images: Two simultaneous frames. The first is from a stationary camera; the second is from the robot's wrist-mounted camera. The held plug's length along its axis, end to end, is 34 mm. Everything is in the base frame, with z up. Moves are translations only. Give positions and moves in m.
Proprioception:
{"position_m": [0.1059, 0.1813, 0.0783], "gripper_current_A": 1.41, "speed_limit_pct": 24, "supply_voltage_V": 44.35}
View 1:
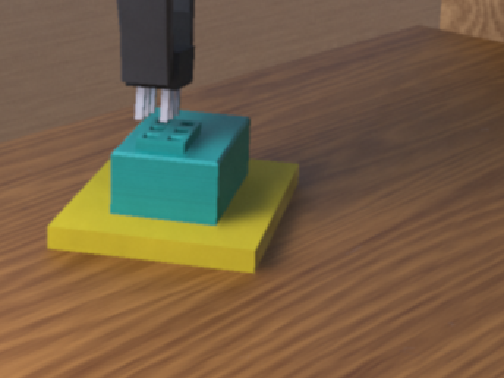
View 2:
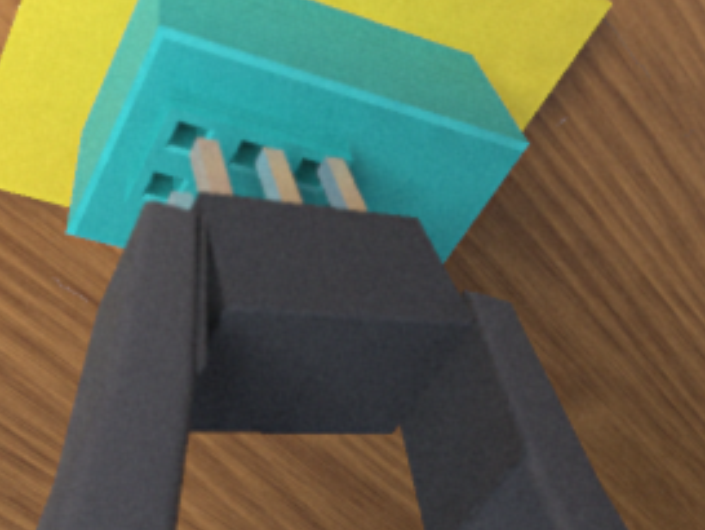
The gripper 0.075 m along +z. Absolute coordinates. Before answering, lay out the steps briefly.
Now at [0.1059, 0.1813, 0.0783]
Move by [0.0000, 0.0000, 0.0750]
x: 0.1059 + 0.0000 = 0.1059
y: 0.1813 + 0.0000 = 0.1813
z: 0.0783 + 0.0750 = 0.1533
Final answer: [0.1059, 0.1813, 0.1533]

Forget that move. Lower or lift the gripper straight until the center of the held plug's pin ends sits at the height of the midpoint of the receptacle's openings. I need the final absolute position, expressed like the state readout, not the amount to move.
[0.1059, 0.1813, 0.0724]

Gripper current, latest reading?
1.41 A
